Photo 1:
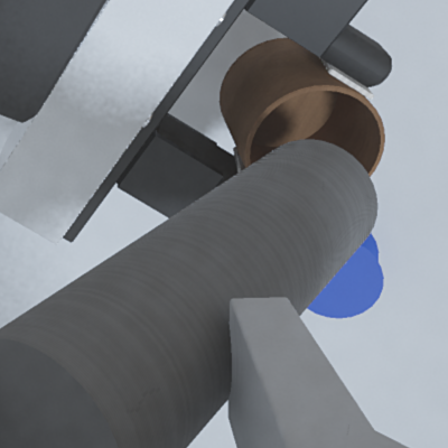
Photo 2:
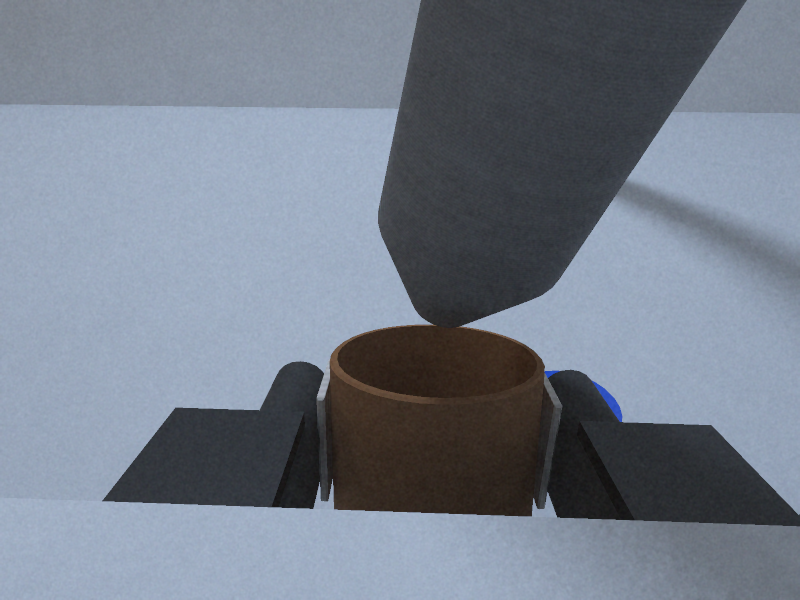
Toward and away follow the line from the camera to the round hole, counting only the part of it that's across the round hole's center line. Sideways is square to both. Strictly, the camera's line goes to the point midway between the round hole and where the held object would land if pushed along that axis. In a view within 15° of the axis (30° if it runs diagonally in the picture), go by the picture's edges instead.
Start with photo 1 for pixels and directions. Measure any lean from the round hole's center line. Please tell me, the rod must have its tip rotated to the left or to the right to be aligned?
To the left.
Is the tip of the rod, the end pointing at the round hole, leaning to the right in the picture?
Yes
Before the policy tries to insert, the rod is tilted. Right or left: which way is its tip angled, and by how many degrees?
Right, 24 degrees
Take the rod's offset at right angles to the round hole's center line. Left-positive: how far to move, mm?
0.7 mm
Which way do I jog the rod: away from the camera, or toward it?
toward
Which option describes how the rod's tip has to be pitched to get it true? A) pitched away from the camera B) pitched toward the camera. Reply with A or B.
B
